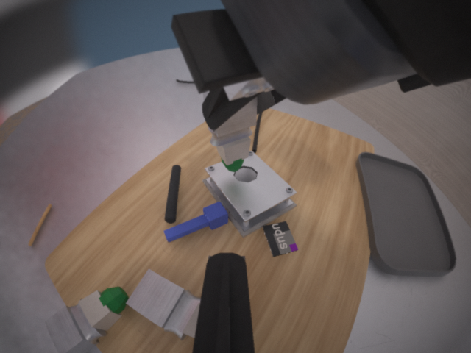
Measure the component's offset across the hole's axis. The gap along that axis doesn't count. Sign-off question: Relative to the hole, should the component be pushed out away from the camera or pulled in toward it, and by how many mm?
Out away from the camera, 4.1 mm
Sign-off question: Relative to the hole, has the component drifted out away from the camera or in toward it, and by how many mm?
In toward the camera, 4.1 mm
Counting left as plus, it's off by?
12.3 mm
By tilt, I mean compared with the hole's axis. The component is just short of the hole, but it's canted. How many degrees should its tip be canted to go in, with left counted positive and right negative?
+2°
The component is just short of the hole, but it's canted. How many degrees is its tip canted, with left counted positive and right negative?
-2°
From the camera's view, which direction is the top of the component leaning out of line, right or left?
Left
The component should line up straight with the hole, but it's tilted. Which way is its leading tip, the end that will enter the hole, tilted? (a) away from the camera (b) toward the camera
a
